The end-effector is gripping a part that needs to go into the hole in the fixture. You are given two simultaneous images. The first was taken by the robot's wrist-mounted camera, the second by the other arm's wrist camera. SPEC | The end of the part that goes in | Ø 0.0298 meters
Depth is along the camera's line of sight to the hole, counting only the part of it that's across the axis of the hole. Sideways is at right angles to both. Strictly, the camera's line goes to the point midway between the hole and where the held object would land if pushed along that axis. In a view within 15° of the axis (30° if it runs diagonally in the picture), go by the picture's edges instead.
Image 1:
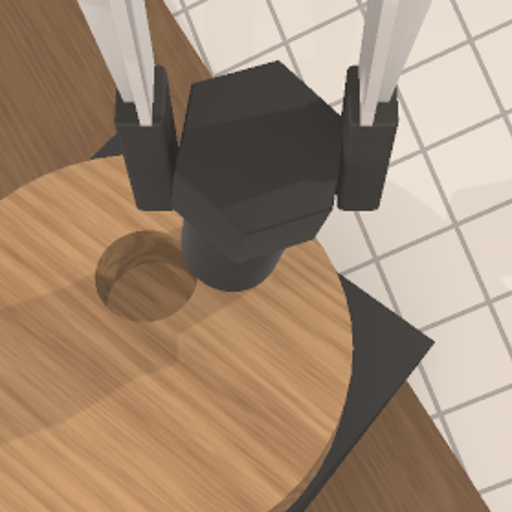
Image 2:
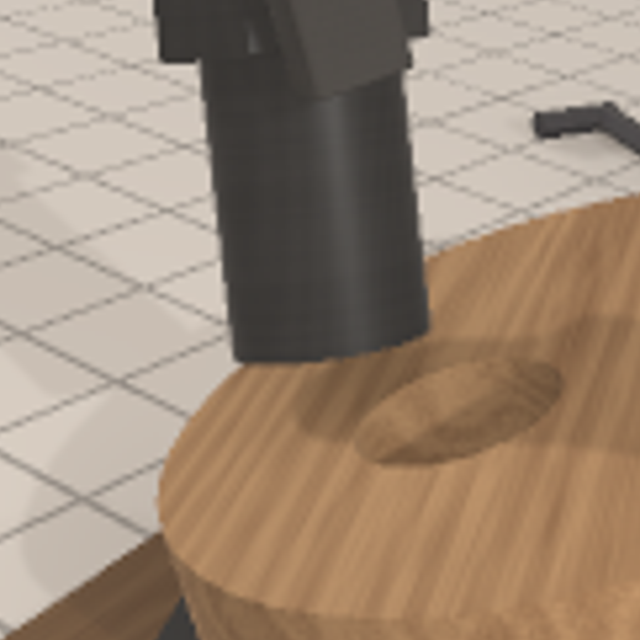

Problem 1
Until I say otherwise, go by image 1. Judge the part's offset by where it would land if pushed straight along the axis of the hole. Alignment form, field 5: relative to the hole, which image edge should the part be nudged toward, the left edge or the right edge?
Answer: Left edge
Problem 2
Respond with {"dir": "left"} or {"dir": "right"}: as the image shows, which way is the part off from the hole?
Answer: {"dir": "right"}
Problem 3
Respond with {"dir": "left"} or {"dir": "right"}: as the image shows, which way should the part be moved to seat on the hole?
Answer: {"dir": "left"}
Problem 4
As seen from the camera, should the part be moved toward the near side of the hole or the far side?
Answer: near
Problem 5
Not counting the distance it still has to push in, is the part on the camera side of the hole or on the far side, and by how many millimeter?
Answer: On the far side, 2.1 mm.
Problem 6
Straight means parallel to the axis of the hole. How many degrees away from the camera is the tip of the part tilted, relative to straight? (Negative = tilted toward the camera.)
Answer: 14.2°
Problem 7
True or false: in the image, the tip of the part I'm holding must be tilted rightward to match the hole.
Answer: True
